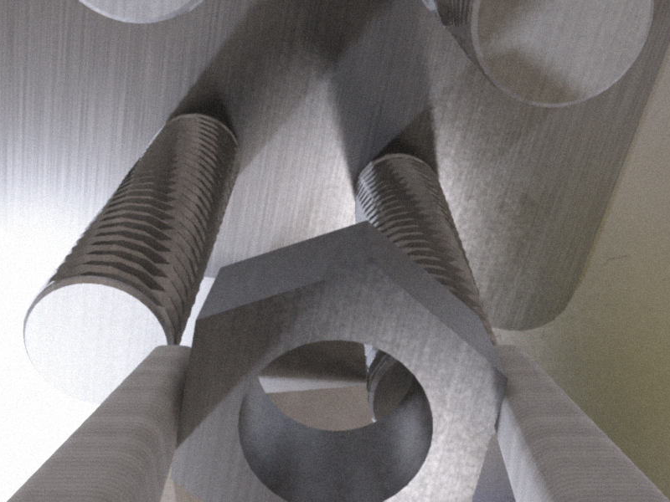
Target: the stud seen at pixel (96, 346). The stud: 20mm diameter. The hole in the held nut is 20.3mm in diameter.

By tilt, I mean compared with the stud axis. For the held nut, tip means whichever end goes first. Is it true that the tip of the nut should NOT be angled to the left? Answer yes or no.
no
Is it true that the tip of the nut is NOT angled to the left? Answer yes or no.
yes
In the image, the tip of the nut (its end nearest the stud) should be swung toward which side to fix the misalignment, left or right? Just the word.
left
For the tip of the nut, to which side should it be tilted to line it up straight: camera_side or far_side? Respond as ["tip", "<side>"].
["tip", "camera_side"]
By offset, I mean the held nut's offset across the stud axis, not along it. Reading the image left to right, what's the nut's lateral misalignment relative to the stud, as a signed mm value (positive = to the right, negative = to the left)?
+29.5 mm
